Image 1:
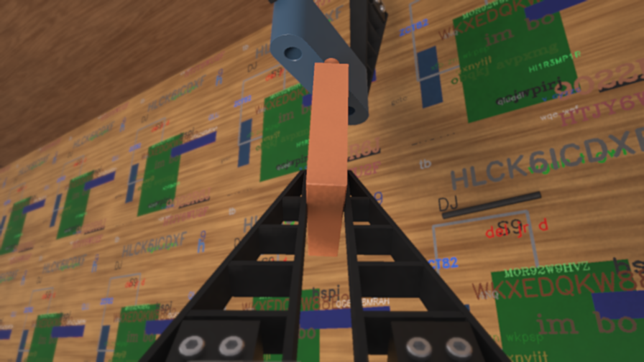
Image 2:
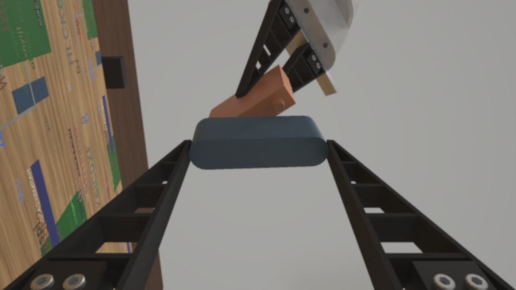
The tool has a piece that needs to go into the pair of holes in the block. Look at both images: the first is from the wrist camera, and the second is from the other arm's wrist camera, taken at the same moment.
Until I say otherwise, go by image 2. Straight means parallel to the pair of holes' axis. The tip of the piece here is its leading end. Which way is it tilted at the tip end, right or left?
left
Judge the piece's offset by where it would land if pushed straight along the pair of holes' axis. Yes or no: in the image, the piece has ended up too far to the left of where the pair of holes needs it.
Yes
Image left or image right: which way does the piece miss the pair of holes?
Image left
